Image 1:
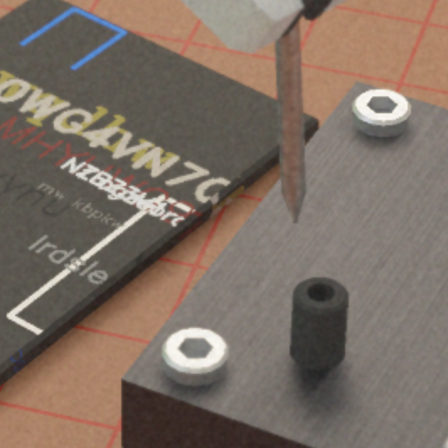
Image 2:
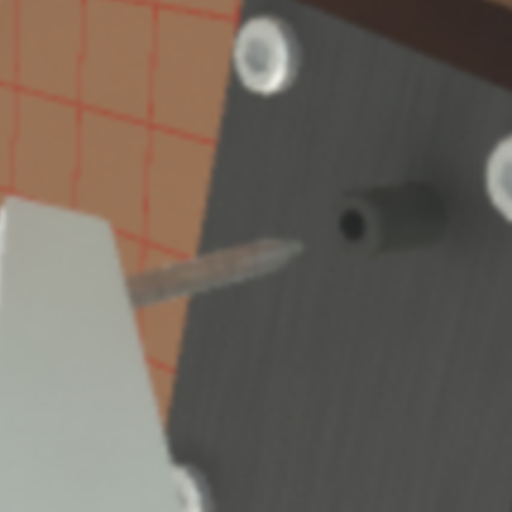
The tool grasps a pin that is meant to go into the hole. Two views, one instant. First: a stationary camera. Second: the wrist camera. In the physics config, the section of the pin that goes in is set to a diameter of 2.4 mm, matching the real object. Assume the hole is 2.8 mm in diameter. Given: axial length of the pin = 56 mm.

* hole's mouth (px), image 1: [320, 292]
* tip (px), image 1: [295, 222]
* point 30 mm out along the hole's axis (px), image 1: [336, 42]
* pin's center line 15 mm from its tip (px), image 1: [289, 90]
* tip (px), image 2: [303, 245]
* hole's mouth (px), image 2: [352, 225]
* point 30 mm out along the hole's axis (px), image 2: [47, 271]
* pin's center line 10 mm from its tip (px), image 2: [210, 271]
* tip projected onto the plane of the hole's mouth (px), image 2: [379, 233]
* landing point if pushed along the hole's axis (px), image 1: [291, 286]

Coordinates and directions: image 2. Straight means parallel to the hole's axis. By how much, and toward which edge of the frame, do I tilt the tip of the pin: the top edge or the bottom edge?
4° toward the bottom edge

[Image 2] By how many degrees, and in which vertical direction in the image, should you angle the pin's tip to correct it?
4° down

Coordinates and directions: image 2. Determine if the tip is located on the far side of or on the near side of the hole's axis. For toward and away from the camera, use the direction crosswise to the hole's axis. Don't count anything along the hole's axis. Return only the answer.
near side

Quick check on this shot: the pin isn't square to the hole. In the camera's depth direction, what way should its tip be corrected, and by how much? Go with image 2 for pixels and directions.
Toward the camera, 4°

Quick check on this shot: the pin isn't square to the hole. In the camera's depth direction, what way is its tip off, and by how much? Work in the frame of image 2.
Away from the camera, 4°

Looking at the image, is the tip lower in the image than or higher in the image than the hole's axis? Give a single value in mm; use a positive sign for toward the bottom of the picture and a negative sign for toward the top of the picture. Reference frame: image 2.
1.0

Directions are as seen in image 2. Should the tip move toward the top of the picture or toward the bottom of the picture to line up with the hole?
up
